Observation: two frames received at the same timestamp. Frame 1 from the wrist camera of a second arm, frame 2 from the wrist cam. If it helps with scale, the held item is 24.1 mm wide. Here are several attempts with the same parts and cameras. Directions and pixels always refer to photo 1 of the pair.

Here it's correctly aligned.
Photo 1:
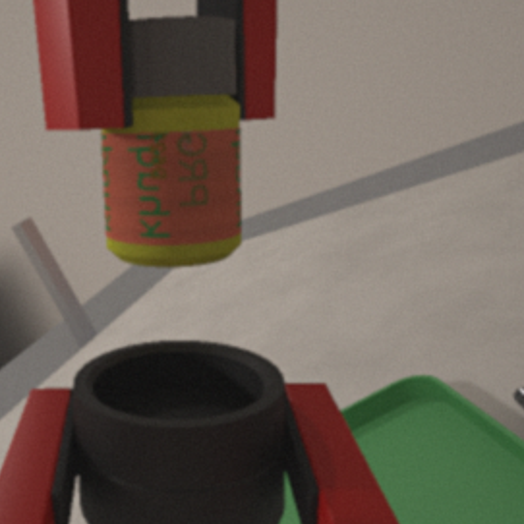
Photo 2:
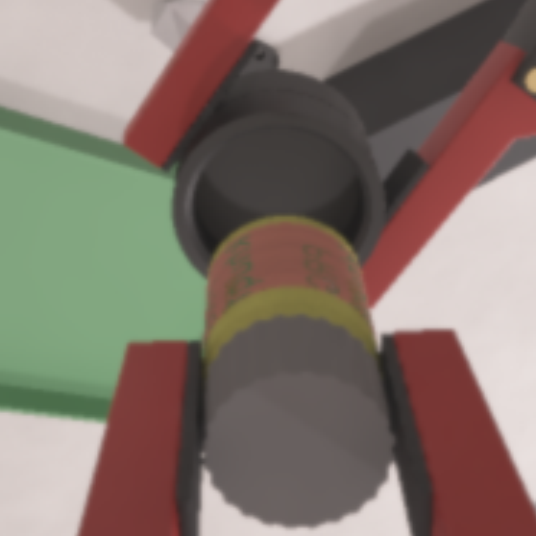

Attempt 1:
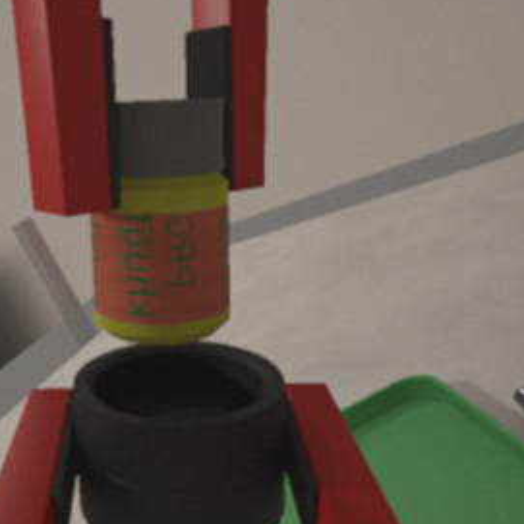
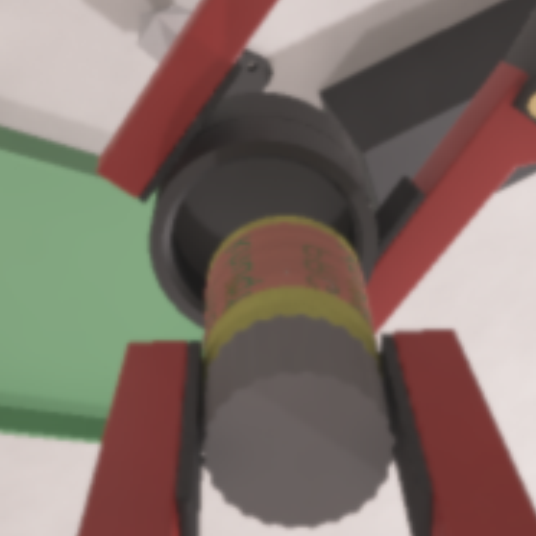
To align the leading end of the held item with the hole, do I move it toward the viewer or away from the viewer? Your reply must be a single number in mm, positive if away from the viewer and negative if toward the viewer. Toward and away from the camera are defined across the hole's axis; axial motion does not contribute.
1.9
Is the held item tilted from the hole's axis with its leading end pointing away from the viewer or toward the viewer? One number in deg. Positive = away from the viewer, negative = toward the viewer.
0
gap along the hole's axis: 10.6 mm

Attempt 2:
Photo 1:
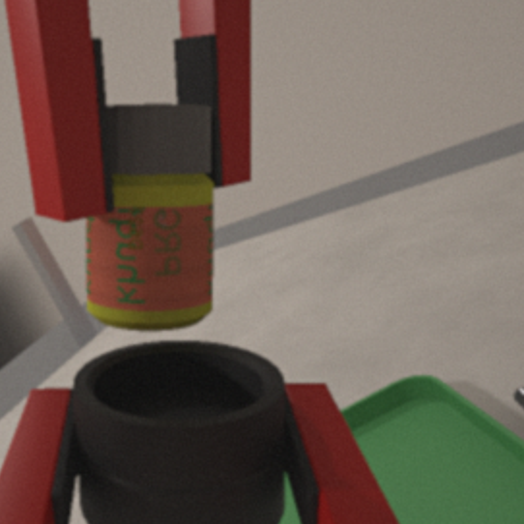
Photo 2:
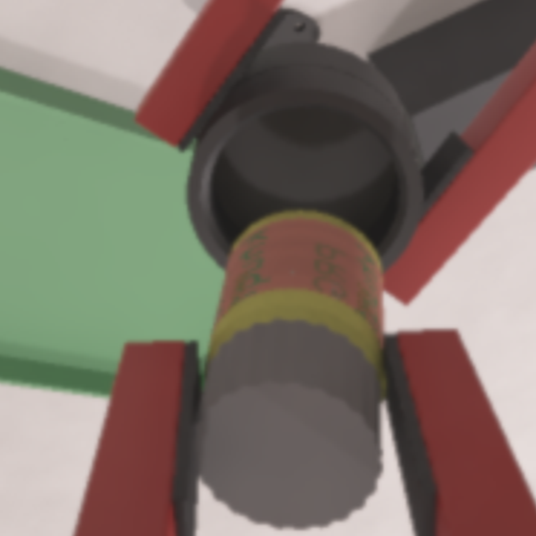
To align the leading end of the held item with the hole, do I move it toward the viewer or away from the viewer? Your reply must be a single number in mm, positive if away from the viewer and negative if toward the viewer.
-6.1
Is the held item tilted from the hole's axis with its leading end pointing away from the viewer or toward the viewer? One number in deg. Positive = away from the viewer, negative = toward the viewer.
-4
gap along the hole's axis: 9.6 mm

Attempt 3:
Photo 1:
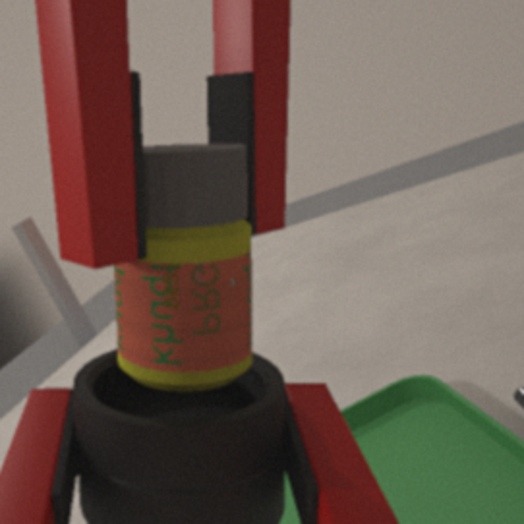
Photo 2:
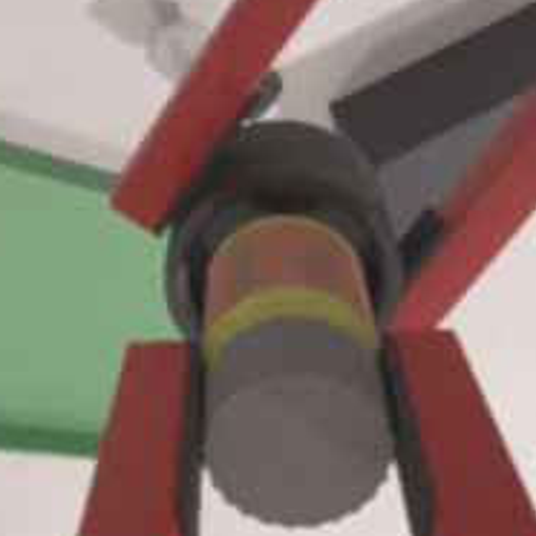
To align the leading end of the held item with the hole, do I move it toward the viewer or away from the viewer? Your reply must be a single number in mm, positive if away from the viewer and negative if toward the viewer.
1.9
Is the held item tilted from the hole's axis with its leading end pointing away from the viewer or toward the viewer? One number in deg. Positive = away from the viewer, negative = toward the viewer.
0
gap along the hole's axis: 2.6 mm

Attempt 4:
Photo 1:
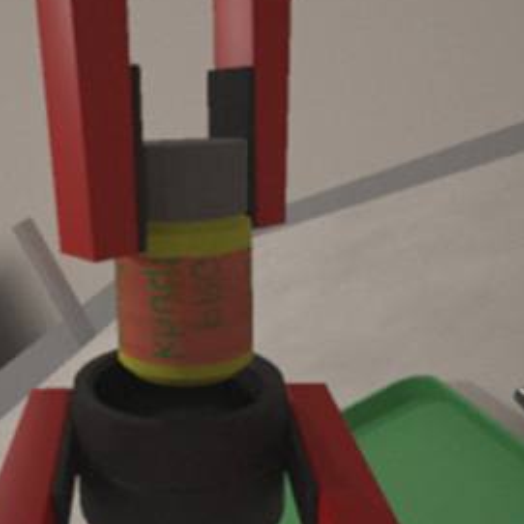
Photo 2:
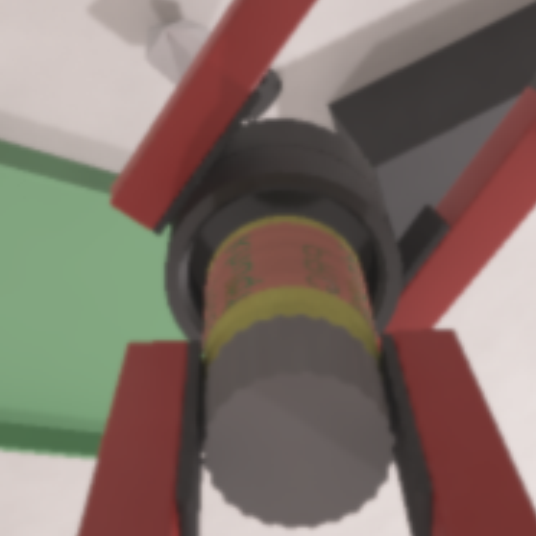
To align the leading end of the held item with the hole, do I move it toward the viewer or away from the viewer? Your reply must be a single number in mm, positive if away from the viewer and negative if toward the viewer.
2.0
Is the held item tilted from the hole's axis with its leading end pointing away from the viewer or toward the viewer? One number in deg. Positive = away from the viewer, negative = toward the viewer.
0
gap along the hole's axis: 3.6 mm

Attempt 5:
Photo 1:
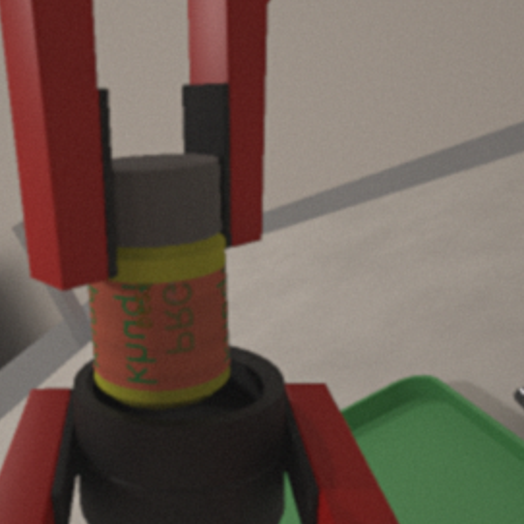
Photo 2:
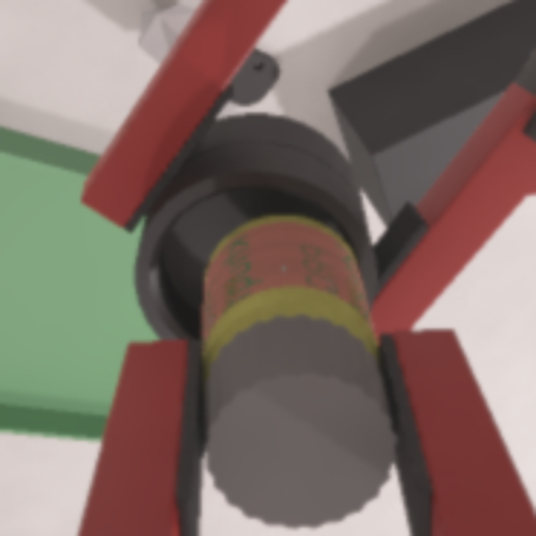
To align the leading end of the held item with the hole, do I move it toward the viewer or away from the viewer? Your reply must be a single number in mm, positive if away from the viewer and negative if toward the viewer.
3.2
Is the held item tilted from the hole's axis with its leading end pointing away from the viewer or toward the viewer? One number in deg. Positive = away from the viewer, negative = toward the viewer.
2
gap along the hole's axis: 0.6 mm
